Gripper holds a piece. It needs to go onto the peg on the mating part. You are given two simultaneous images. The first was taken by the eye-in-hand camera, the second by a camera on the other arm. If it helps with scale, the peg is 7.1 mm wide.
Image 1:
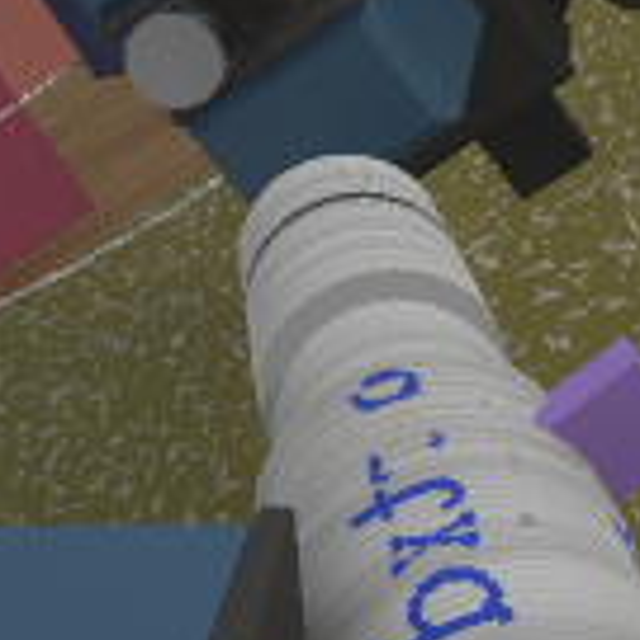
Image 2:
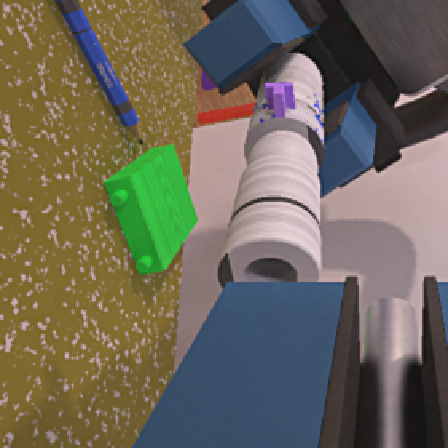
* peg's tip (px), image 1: (174, 61)
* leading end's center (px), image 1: (342, 248)
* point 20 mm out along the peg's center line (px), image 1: (84, 149)
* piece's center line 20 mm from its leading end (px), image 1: (381, 371)
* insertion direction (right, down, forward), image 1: [-0.02, -0.33, 0.94]
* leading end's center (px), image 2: (270, 277)
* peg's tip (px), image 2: (390, 319)
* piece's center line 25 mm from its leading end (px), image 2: (281, 178)
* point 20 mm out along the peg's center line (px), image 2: (390, 244)
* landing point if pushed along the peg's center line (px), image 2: (260, 300)
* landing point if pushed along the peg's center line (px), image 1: (353, 221)
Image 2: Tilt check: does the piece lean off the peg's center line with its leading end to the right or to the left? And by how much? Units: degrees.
10° right
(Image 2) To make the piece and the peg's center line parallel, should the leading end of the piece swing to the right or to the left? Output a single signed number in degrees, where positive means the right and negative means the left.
-10
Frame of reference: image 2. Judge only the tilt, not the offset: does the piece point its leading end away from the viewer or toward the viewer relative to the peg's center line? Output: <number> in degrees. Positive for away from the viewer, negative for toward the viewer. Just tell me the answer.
11
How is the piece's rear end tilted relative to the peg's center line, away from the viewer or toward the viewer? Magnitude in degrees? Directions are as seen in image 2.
11° toward
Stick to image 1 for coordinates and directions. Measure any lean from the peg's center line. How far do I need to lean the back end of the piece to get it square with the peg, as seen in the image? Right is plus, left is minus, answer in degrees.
-15°
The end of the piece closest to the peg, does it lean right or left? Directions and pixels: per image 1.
It leans left.
